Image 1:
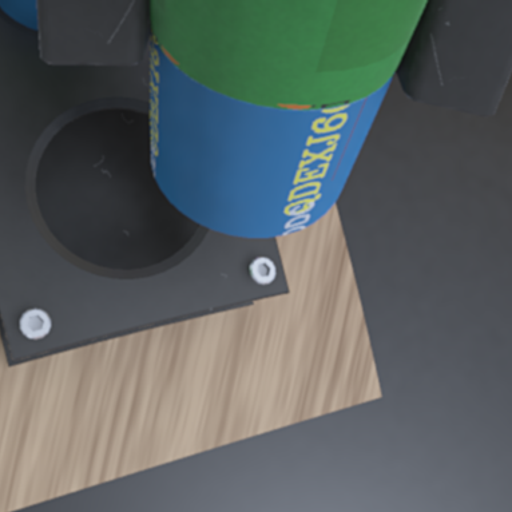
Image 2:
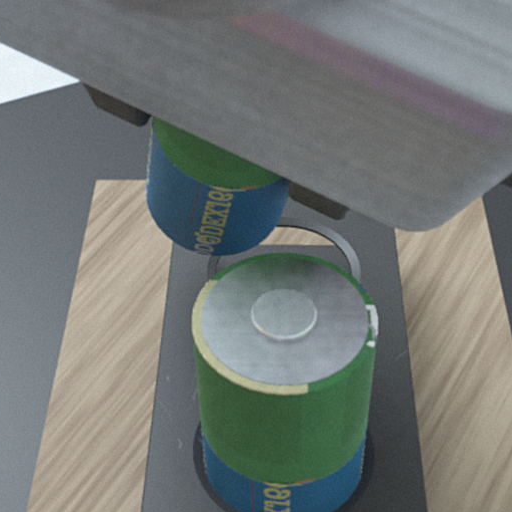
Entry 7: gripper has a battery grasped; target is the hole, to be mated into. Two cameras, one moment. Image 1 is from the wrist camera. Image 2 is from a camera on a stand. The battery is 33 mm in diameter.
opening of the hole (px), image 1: [124, 184]
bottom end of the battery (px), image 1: [249, 156]
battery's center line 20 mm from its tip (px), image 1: [265, 78]
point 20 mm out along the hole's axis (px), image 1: [150, 148]
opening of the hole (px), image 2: [282, 269]
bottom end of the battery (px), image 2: [214, 193]
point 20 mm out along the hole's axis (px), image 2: [283, 210]
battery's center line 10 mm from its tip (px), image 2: [219, 172]
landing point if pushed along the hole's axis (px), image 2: [218, 256]
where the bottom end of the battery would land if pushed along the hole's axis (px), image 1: [207, 191]

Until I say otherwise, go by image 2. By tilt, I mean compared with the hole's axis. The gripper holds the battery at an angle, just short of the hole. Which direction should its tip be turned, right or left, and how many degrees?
Right, 9.0 degrees

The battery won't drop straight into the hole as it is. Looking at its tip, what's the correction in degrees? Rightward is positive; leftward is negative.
+9.0°

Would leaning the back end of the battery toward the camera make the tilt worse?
Yes

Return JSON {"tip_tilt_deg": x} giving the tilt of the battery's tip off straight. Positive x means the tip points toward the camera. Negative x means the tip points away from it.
{"tip_tilt_deg": -19.9}

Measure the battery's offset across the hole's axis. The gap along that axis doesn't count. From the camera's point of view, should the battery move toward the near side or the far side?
Toward the near side.

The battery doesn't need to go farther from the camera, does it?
No, it doesn't.

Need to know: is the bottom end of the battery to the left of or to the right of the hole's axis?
left

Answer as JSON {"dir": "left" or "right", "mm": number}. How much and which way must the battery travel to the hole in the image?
{"dir": "right", "mm": 15.9}
